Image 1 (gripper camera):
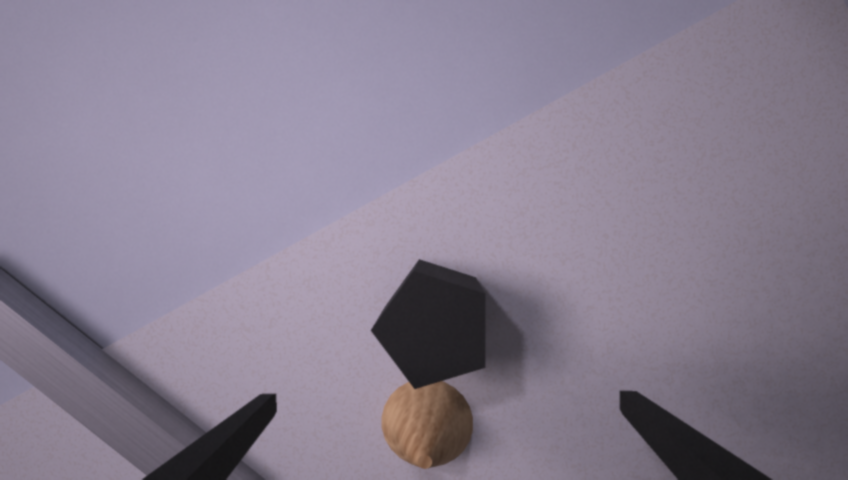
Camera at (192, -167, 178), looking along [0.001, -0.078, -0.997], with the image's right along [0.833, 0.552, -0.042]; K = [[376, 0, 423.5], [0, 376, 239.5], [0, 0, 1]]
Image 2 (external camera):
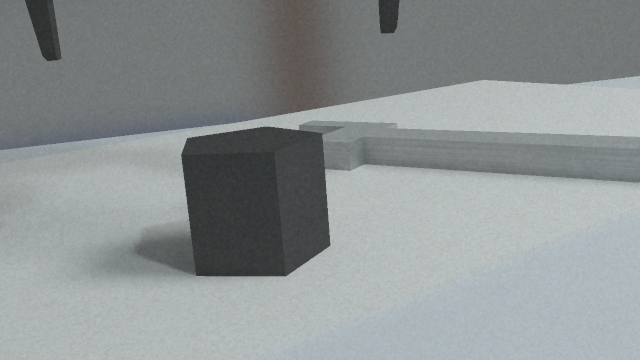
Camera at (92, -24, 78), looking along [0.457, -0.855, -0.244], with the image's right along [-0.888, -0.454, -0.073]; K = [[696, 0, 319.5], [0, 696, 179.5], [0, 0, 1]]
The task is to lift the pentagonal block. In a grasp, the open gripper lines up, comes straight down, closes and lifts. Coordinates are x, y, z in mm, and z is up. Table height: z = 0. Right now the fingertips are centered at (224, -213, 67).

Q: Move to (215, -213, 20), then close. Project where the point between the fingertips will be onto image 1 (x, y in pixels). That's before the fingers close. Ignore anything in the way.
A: (425, 334)

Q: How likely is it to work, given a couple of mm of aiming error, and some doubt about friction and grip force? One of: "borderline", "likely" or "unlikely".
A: likely
